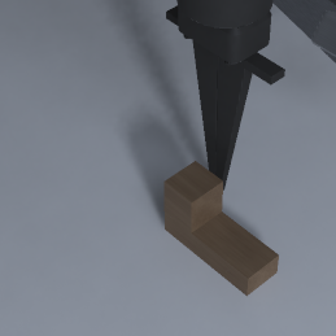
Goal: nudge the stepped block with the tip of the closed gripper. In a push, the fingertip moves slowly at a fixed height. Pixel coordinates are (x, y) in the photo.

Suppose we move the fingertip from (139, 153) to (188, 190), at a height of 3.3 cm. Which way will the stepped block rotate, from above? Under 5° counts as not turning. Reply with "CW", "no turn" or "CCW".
no turn

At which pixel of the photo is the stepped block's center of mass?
(210, 225)
